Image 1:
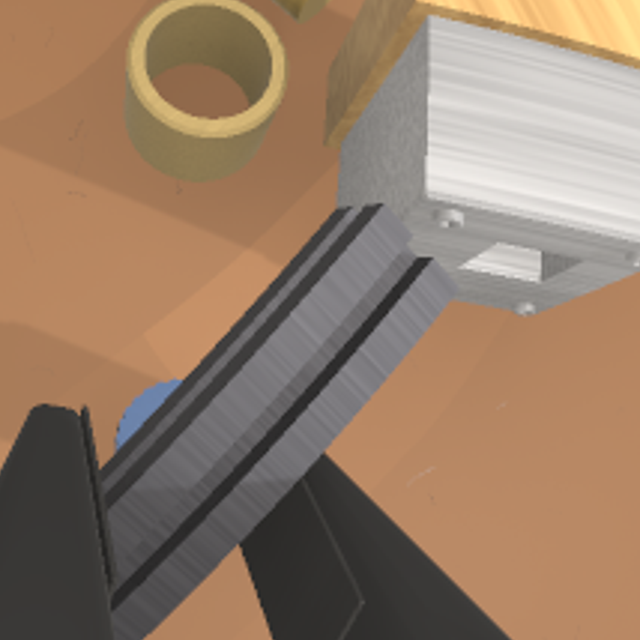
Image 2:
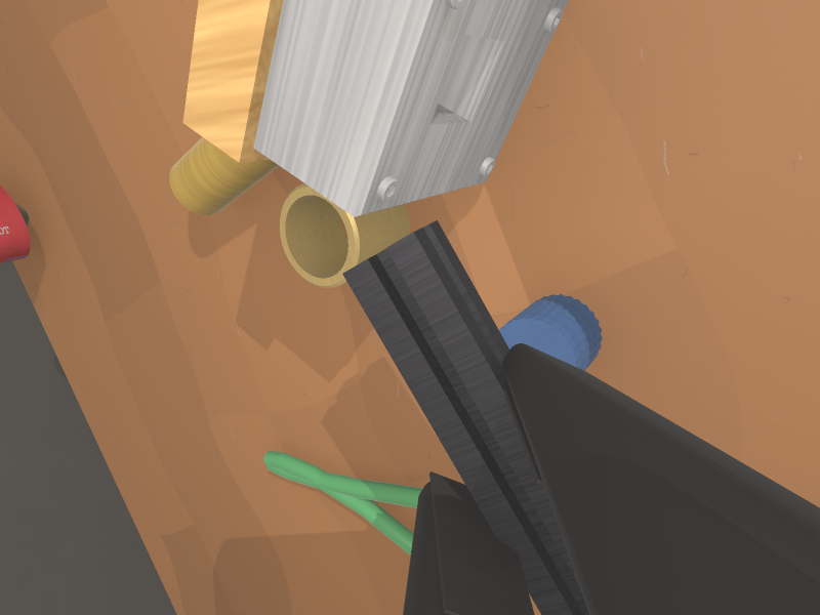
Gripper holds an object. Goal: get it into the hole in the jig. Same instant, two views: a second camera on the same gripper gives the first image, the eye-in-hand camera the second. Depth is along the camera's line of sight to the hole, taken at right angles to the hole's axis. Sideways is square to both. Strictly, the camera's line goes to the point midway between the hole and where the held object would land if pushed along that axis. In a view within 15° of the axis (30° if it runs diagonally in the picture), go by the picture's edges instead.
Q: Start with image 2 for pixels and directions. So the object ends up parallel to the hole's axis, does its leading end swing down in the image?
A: Yes
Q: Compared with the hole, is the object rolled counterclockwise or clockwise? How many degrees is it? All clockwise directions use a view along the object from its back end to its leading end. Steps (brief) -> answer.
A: Across its leading end, its midline runs from (359,264) to (426,225)
Matched to the hole, that would run from (363,262) to (422,227)
So it's rolled about 14° clockwise
Answer: 14° clockwise
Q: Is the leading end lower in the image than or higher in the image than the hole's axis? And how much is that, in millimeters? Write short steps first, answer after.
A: Leading end at (391,245), hole at (467,82)
Gap along the axis ≈ 6.4 mm
Pushed straight in, it lands at (365,227)
Its miss has a component of 177.4 px down in the image
Scale that way ≈ 5.65 px/mm
Offset = 177.4 / 5.65 = 31.4 mm
Answer: 31.4 mm lower
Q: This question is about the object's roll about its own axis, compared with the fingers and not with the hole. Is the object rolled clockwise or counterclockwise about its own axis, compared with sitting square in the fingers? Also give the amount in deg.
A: 4° counterclockwise
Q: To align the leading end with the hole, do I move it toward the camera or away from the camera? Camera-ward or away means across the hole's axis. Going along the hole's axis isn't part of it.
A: Away
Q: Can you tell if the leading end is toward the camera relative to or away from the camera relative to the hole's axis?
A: Toward
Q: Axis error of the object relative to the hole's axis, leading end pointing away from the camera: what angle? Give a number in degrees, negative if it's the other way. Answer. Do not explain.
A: -18
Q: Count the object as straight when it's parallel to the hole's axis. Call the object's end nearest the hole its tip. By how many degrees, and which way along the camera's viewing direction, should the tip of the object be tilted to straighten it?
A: 18° away from the camera
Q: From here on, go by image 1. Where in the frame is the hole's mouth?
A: (520,263)
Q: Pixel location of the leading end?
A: (396,246)
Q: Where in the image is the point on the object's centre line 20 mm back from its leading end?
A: (298,361)
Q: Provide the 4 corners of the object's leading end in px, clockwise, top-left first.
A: (336,208), (384,203), (460,288), (405,283)
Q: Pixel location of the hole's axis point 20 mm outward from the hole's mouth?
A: (512,390)
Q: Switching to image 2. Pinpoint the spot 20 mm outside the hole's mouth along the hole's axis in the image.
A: (561,132)
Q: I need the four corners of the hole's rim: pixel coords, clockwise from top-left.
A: (463,33), (504,41), (470,121), (429,125)
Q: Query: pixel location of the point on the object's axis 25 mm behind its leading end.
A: (459,364)
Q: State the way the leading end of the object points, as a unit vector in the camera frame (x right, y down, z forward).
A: [-0.50, -0.86, -0.09]
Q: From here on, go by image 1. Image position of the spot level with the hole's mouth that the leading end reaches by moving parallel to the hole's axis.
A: (399,200)
